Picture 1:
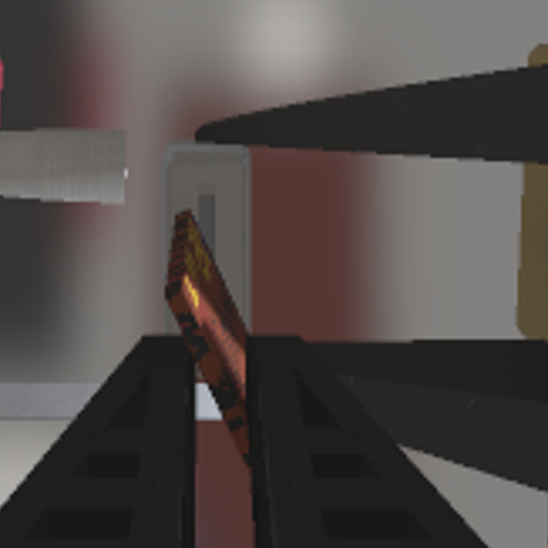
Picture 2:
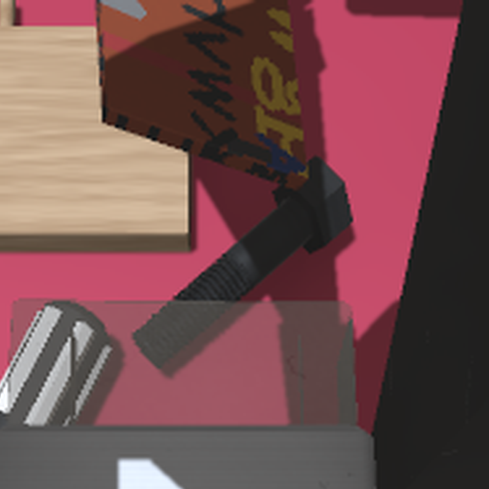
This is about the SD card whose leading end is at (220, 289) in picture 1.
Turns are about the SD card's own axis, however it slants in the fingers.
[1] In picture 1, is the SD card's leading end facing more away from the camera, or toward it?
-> away
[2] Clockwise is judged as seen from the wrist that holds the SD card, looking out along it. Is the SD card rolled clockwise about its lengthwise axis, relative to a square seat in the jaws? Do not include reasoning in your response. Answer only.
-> no
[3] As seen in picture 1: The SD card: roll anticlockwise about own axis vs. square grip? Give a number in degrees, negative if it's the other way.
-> +24.7
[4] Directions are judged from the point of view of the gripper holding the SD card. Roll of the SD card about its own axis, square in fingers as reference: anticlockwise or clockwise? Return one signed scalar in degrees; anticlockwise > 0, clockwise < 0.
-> +24.7
